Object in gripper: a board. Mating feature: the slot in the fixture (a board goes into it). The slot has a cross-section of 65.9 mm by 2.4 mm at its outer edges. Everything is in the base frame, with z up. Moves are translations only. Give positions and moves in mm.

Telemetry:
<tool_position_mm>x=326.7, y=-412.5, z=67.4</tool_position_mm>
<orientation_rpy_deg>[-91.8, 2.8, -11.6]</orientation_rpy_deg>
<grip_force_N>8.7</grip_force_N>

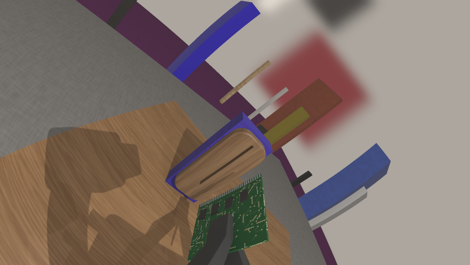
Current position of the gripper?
x=326.7, y=-412.5, z=67.4

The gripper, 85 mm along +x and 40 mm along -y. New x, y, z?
x=411.7, y=-452.5, z=67.4
